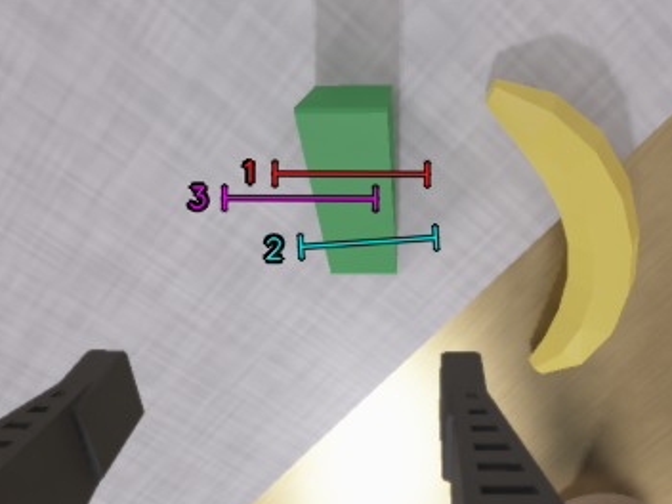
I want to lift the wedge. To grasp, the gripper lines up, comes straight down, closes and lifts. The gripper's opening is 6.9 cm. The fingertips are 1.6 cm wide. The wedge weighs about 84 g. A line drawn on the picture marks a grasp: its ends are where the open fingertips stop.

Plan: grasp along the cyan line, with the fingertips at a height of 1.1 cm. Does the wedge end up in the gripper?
Yes
